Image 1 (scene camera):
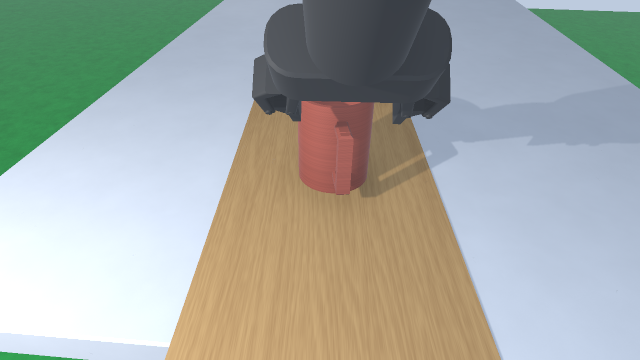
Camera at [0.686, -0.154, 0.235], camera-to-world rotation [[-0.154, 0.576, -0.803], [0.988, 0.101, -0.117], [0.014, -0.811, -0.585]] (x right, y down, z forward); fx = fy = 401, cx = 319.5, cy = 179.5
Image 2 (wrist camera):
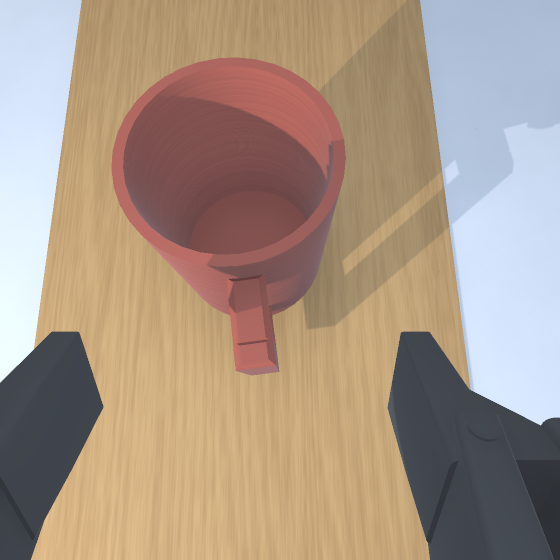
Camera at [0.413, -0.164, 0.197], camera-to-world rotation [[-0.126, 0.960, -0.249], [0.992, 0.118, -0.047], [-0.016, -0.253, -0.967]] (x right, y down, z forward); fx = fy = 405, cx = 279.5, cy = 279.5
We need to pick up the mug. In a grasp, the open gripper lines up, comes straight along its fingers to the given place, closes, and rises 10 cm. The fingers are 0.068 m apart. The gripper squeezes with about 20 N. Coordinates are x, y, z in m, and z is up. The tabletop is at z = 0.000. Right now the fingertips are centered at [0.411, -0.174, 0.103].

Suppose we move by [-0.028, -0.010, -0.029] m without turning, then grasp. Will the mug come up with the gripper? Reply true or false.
true

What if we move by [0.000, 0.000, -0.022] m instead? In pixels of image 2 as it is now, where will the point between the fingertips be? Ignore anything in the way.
[250, 375]

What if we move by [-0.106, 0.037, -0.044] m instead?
[387, 113]

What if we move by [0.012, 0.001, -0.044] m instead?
[253, 415]

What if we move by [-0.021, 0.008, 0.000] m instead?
[287, 287]
